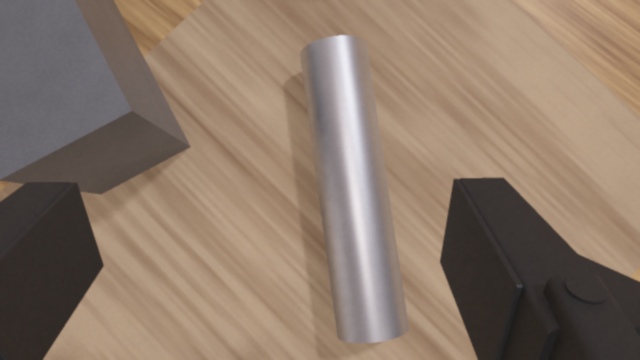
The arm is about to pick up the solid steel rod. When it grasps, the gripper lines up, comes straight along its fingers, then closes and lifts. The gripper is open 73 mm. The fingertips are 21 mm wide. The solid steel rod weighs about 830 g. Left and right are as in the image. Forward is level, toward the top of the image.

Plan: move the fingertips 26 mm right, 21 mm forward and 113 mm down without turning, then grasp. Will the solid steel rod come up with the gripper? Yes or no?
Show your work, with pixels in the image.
Open fingertips: (275, 181) and (429, 179)
Their height above the table: 12 mm
Way in: clear.
The fingers overlap it by 32 mm from their tips.
Width at the pads: 34 mm
Once gripped, the pads press on it about 10° from head-on.
Weight: about 830 g
Center of mass: (352, 186)
The pads can hold that.
Answer: Yes

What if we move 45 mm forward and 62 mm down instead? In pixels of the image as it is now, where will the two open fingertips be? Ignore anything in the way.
(189, 100) and (391, 99)

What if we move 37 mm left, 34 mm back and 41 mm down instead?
(29, 343) and (280, 340)
